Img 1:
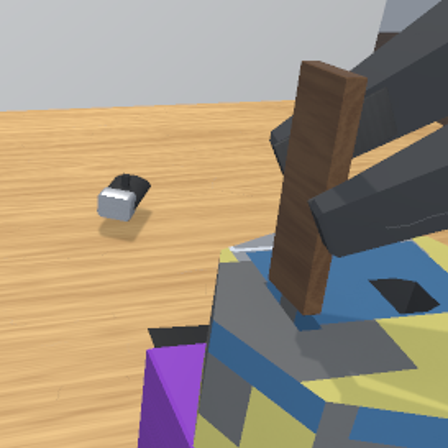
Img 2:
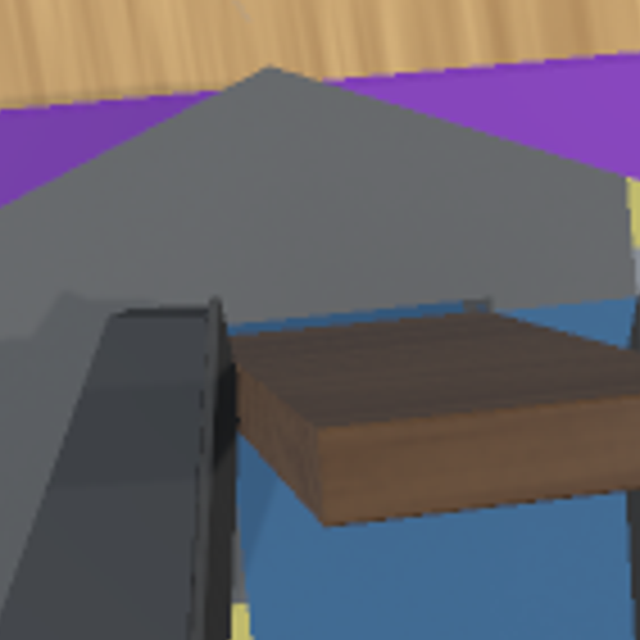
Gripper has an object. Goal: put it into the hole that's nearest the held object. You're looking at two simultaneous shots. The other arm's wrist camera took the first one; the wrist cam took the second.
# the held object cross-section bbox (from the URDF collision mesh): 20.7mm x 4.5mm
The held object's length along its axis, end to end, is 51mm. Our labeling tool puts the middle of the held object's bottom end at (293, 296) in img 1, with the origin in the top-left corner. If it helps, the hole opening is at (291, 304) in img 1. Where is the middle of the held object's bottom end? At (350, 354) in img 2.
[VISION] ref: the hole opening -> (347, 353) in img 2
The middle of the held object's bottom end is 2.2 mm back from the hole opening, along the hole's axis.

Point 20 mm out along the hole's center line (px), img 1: (309, 229)
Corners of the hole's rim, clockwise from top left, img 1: (263, 282), (284, 280), (322, 329), (299, 331)
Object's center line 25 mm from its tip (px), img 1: (311, 194)
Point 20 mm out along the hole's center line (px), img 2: (363, 382)
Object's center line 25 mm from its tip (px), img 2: (423, 392)
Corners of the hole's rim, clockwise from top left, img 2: (192, 328), (491, 297), (499, 376), (201, 409)
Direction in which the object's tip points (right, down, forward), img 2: [-0.23, -0.06, 0.97]
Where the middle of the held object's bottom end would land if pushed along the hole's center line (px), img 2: (348, 351)
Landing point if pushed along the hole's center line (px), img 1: (291, 304)

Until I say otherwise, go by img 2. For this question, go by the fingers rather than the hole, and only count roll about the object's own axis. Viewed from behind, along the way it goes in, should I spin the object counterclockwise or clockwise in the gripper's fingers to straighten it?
clockwise

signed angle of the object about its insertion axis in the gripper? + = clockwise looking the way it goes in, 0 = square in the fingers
-4.0°

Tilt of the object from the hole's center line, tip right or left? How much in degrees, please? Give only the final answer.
7.1° left

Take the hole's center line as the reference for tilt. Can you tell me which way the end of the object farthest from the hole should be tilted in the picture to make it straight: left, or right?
Left

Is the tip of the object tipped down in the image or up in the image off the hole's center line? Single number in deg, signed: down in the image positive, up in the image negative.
+0.2

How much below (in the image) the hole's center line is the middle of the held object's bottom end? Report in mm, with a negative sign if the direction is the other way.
-0.1
